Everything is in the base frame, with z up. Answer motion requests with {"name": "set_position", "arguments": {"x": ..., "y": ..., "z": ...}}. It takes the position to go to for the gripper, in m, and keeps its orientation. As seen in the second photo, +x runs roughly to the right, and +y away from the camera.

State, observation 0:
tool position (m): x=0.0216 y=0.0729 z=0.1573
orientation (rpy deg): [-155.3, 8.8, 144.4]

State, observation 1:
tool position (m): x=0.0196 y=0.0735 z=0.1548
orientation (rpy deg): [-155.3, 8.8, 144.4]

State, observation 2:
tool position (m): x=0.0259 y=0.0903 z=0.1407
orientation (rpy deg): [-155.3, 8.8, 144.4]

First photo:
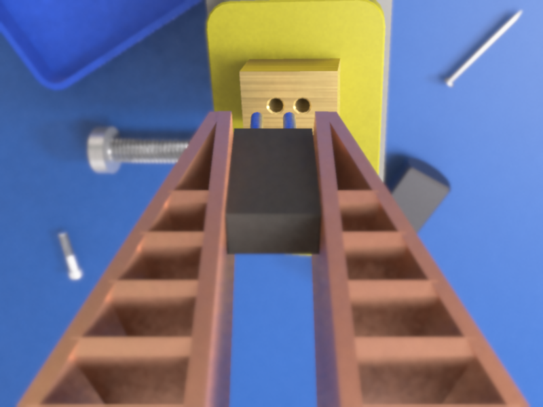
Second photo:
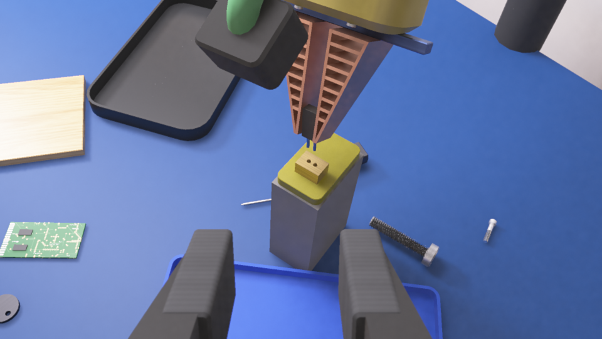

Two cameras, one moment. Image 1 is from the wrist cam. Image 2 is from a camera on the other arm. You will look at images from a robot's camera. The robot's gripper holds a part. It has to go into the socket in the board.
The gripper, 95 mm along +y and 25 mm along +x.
{"name": "set_position", "arguments": {"x": 0.0509, "y": 0.1853, "z": 0.1407}}
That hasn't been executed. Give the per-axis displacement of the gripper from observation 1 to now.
x=0.0063 y=0.0168 z=-0.0141
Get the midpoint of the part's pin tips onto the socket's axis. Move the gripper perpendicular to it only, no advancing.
{"name": "set_position", "arguments": {"x": 0.0280, "y": 0.0936, "z": 0.1407}}
